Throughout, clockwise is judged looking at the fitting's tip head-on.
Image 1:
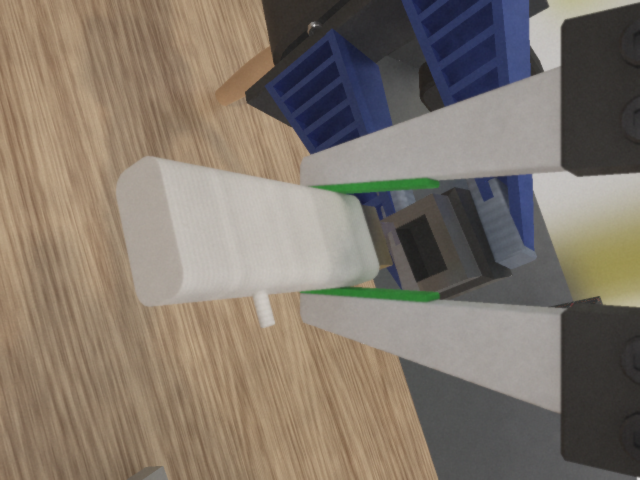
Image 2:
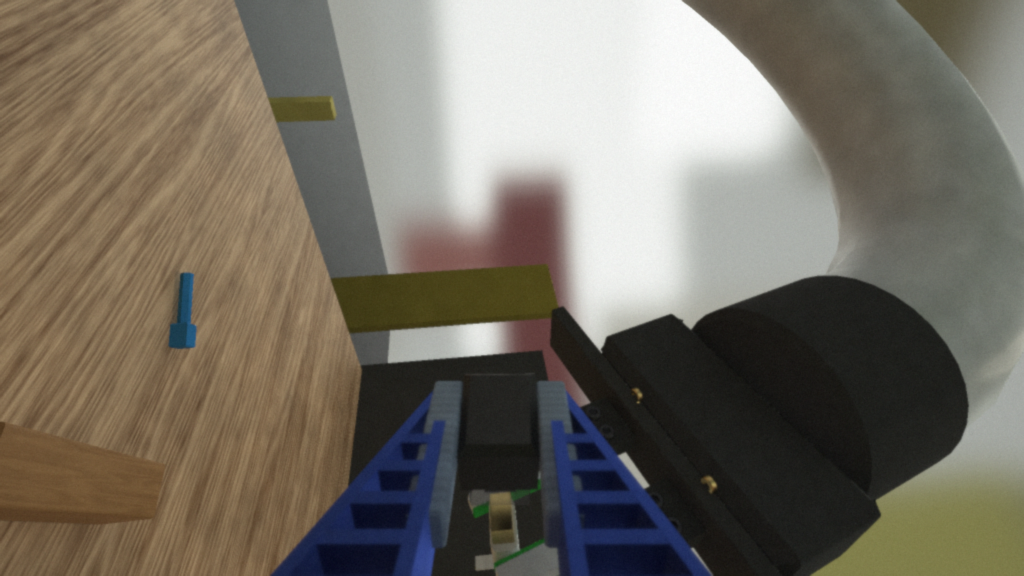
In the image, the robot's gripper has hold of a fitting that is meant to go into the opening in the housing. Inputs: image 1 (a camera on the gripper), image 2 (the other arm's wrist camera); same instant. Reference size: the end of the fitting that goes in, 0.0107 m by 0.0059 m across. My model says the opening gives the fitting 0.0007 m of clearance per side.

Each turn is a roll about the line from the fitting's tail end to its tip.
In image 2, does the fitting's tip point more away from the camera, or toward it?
toward
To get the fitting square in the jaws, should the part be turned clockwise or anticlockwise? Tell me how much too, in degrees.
anticlockwise, 20°
